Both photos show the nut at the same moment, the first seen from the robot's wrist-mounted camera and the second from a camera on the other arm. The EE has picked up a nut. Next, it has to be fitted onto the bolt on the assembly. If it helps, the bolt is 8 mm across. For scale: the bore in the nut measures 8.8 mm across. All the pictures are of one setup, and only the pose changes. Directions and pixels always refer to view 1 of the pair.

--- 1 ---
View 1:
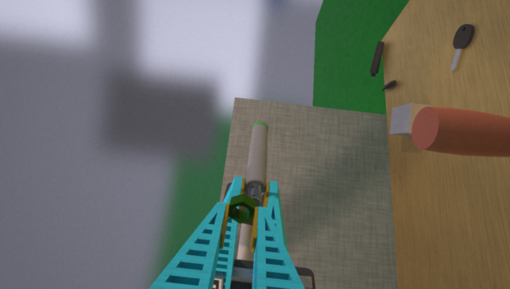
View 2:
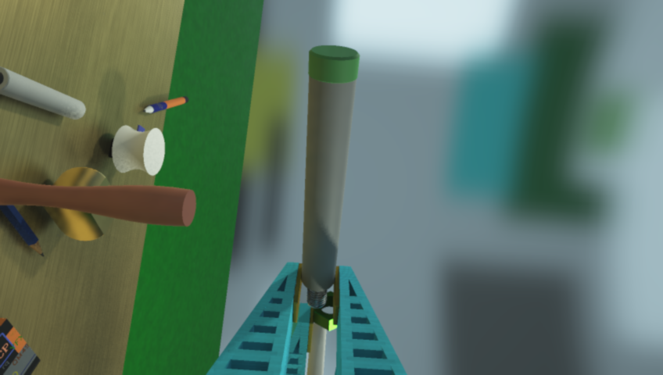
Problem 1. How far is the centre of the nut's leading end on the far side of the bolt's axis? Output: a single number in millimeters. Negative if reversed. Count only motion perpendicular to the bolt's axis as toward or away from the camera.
-0.4
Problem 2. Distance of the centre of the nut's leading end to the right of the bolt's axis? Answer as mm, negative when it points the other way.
-5.7
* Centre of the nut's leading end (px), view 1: [243, 204]
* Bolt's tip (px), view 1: [253, 203]
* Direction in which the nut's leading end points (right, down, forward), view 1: [0.09, -0.46, 0.88]

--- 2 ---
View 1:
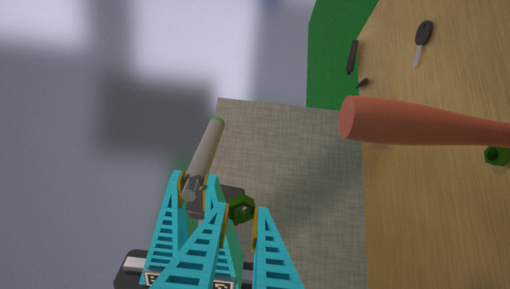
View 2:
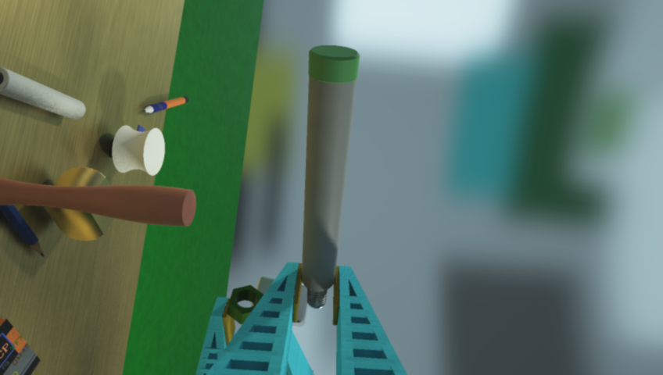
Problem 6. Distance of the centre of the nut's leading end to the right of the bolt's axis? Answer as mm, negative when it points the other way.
27.8
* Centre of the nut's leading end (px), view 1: [241, 203]
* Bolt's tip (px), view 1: [188, 196]
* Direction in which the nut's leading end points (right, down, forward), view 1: [-0.12, -0.47, 0.87]

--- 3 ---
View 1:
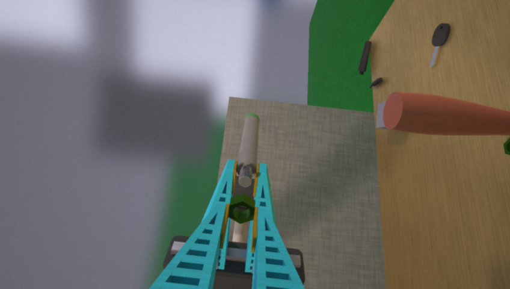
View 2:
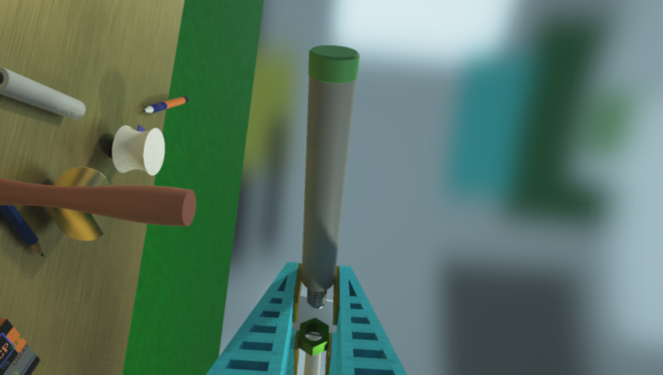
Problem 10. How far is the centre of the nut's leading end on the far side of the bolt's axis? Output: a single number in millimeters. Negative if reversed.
-0.3
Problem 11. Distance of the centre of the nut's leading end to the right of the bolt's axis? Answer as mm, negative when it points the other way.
0.0
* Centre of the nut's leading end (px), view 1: [242, 204]
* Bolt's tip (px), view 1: [245, 182]
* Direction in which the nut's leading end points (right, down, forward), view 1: [0.04, -0.44, 0.90]

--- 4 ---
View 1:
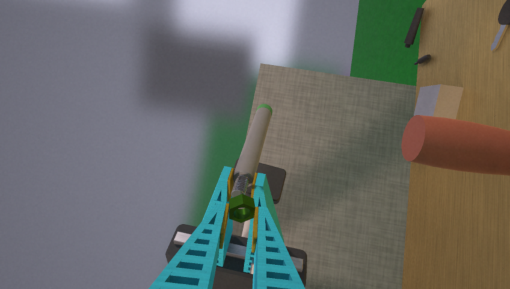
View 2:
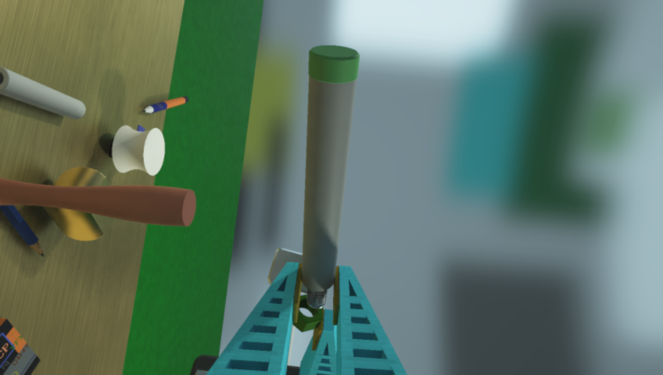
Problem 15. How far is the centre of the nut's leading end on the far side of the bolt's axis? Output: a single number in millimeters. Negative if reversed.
-1.9
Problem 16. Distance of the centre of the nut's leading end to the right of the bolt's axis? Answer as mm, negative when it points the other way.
2.8
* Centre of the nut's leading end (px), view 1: [241, 203]
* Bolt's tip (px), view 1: [238, 195]
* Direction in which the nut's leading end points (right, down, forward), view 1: [-0.12, -0.58, 0.80]

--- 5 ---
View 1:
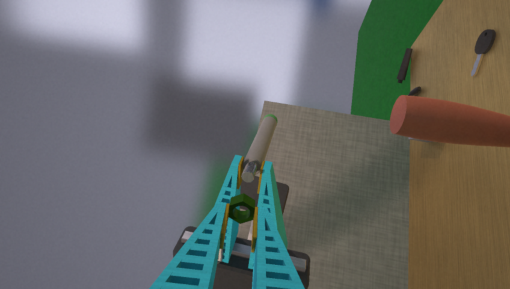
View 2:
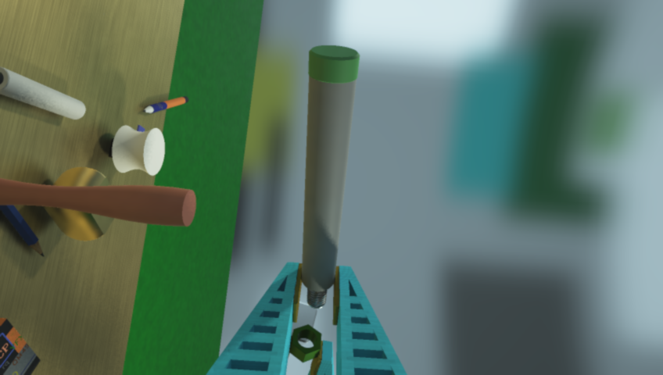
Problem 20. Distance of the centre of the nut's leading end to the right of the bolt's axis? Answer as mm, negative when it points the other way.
2.8
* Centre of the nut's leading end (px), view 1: [242, 204]
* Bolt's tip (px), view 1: [247, 177]
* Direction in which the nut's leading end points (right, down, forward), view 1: [0.04, -0.44, 0.90]
